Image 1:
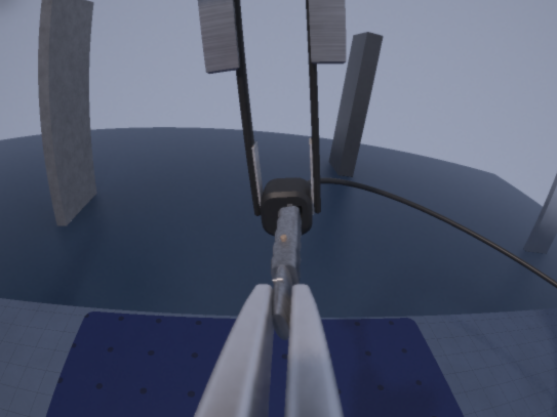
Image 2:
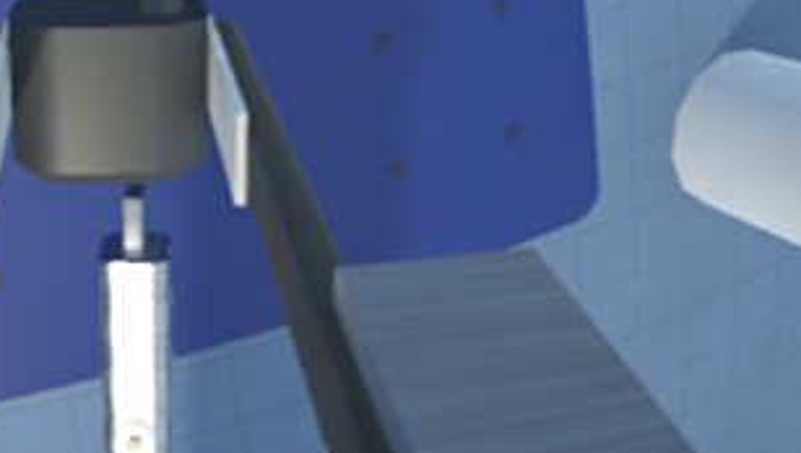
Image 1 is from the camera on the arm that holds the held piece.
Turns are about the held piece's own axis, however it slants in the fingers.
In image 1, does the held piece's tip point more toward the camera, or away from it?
away

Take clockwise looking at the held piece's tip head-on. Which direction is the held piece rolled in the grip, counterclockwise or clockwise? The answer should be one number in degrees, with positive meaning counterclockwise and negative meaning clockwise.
-10

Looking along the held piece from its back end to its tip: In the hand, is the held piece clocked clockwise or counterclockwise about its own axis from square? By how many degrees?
counterclockwise, 10°

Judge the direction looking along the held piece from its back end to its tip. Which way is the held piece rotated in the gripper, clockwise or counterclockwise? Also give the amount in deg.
counterclockwise, 10°
